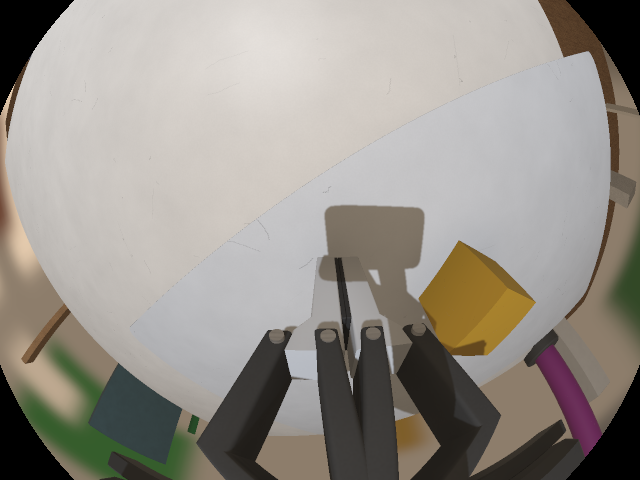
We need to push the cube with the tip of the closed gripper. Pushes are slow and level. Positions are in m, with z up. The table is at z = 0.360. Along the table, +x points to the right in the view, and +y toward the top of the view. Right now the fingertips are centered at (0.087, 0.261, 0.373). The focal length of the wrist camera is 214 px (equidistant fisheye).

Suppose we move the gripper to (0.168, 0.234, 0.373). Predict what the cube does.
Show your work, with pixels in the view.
The push goes from (337, 274) to (453, 301).
In the view, it goes mostly right.
The center of mass is at (477, 301). Projected to the push's height, it's at (469, 291).
The push's line passes below the center of mass.
Pushing right, below the center of mass, turns it counterclockwise.
Answer: It slides, and turns counterclockwise by about 30° (seen from above).

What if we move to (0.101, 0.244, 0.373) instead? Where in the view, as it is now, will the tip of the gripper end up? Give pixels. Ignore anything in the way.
(360, 298)

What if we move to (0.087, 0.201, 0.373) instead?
(332, 344)

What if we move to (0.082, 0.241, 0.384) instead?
(326, 317)
